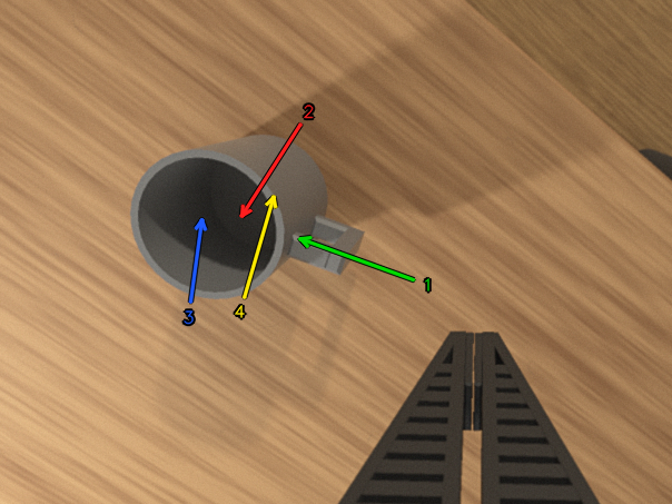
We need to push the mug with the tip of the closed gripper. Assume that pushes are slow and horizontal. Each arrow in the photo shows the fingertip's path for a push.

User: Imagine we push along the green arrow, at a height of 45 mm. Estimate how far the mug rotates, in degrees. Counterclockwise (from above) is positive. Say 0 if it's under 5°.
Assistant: 0
